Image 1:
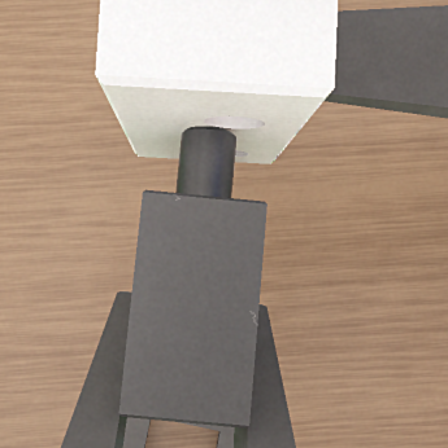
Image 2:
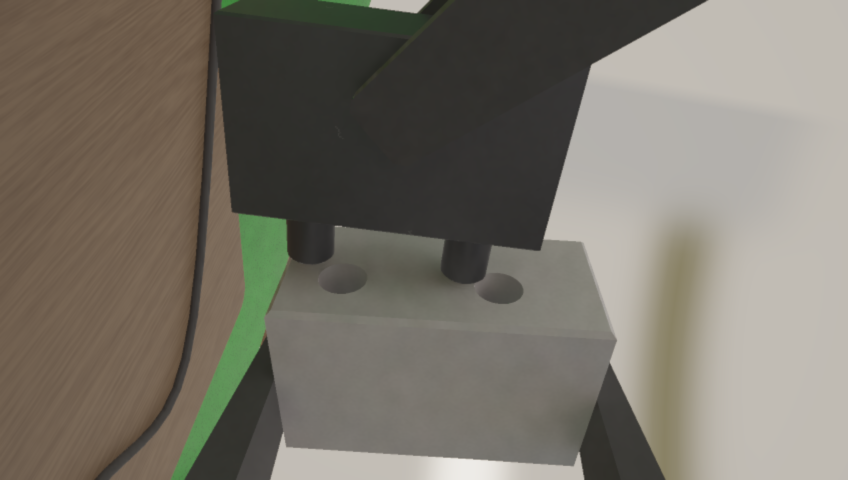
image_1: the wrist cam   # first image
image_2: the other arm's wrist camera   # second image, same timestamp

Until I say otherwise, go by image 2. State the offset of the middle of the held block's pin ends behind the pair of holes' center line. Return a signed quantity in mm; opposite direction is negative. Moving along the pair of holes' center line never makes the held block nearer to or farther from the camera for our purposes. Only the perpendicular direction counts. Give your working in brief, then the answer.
Image 2: leading end at (387, 262), pair of holes at (420, 283)
Image 1: leading end at (205, 152), pair of holes at (229, 139)
Let g be the gap along the axis, d the offset away from image 2's camera, and s the offset to the right in image 2
s ≈ -6.3 mm
In image 2 it looks 3.4 mm out along the axis: 0.78 g + 0.63 d + 0.03 s = 3.4
In image 1 it looks -3.9 mm across the axis (right is positive): -1.0 d - 0.01 s = -3.9
Solving: g = 1.4 mm, d = 4.0 mm
Answer: 4.0
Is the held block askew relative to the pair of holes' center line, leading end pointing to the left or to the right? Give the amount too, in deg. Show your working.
Leading end at (387, 262)
30 mm back along its center line: (401, 104)
If it were straight, that would be at (387, 105)
The difference has a component of 13.5 px to the right
At about 6.5 px/mm, that's 13.5 / 6.5 = 2.1 mm
Its rear end leans asin(2.1 / 30) = 4° that way, so its leading end points to the left
Answer: 4° left
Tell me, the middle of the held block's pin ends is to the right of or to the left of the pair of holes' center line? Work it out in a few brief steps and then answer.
Leading end at (387, 262), pair of holes at (420, 283)
Gap along the axis ≈ 1.4 mm
Pushed straight in, it lands at (386, 268)
Its miss has a component of 34.1 px to the left
Scale that way ≈ 5.45 px/mm
Offset = 34.1 / 5.45 = 6.3 mm
Answer: Left
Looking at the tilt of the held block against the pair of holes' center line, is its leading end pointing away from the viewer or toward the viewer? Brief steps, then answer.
If it were straight, the held block would be seen about 53° from end-on
It's seen about 55° from end-on
Its rear end leans 55 - 53 = 2° away from the viewer, so its leading end points toward the viewer
Answer: Toward
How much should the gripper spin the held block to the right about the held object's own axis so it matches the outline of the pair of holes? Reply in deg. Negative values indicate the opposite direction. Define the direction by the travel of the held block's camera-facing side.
1
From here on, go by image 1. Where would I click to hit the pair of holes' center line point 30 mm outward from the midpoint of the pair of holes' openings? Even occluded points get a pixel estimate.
(219, 322)
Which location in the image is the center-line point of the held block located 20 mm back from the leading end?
(194, 267)
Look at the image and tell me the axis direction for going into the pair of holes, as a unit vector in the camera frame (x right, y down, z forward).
[0.06, -1.00, 0.08]
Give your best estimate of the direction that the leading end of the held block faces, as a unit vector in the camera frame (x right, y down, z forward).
[0.09, -0.98, 0.14]
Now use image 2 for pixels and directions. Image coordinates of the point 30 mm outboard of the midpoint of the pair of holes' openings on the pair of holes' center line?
(428, 126)
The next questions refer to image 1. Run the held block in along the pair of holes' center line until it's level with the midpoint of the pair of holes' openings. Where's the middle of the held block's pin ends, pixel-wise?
(206, 145)
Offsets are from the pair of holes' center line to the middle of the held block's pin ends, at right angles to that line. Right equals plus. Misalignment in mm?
-3.8 mm
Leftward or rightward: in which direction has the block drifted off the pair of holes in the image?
Leftward
